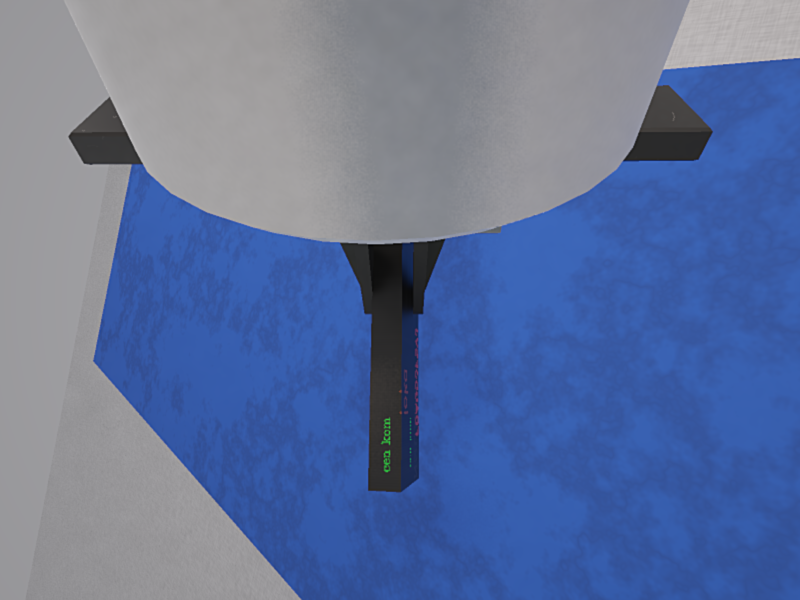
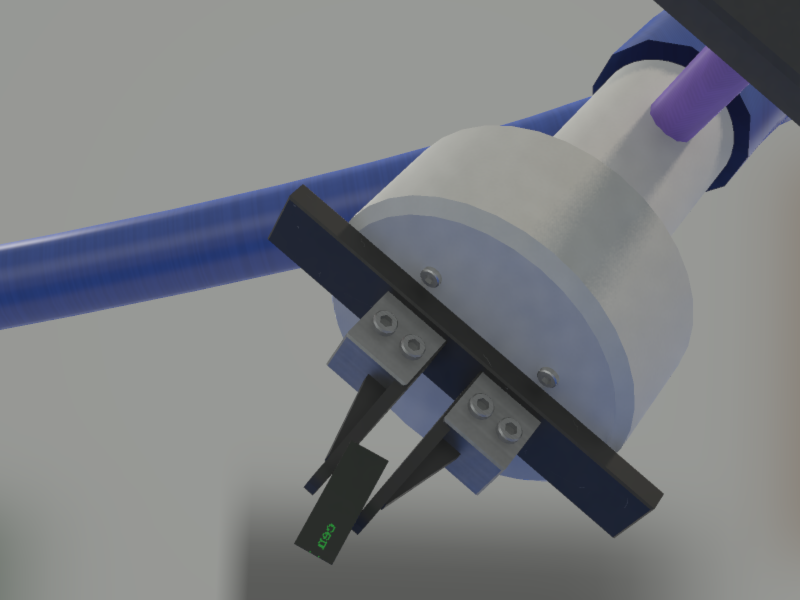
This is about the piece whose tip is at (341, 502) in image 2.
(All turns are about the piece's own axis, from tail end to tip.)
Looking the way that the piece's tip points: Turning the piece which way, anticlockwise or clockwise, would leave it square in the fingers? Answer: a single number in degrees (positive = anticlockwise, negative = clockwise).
12
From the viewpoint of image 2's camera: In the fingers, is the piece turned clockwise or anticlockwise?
Anticlockwise
